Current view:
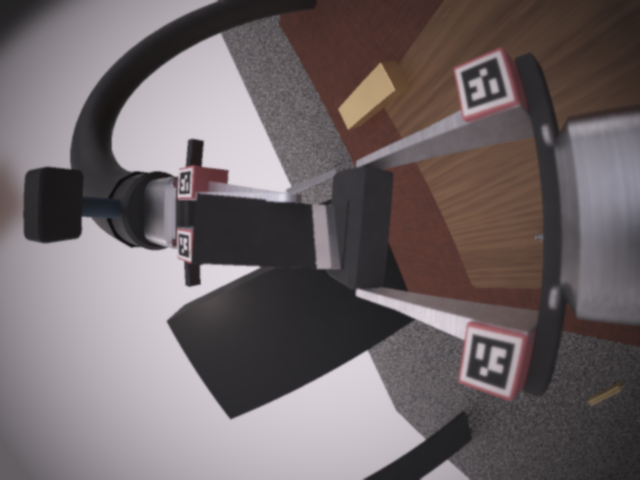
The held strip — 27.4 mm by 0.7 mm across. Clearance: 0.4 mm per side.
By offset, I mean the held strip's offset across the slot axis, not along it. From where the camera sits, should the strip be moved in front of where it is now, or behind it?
in front
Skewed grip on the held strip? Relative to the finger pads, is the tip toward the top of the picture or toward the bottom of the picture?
Down
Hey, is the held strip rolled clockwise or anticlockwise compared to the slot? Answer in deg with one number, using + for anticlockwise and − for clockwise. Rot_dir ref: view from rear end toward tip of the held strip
27
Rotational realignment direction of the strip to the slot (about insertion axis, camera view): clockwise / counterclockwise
clockwise
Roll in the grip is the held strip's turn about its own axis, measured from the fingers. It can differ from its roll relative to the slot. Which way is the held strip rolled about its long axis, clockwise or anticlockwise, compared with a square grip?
Anticlockwise
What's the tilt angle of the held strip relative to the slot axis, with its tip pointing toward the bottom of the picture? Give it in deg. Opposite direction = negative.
2
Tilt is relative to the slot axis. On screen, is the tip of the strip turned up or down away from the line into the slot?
down
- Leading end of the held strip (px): (336, 236)
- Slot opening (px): (345, 235)
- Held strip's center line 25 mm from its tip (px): (277, 232)
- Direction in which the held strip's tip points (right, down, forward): [0.92, 0.06, 0.39]
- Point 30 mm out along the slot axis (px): (272, 233)
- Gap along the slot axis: 2.1 mm
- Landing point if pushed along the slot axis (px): (341, 236)
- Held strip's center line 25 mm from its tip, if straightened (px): (277, 234)
